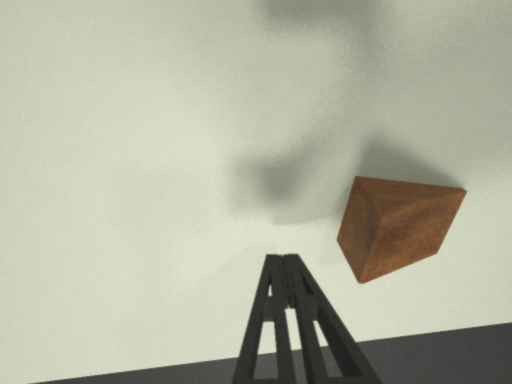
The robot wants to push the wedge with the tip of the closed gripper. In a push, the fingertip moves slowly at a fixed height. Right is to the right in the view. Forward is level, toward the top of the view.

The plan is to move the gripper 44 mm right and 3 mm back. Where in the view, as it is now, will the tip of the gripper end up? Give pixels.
[392, 264]

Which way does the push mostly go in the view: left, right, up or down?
right

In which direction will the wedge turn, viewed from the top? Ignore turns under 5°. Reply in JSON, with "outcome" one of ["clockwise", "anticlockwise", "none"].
{"outcome": "anticlockwise"}

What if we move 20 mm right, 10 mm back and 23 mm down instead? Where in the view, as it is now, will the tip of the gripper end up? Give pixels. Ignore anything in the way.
[317, 245]

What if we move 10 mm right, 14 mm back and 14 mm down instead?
[299, 264]

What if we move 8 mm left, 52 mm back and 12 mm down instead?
[260, 328]
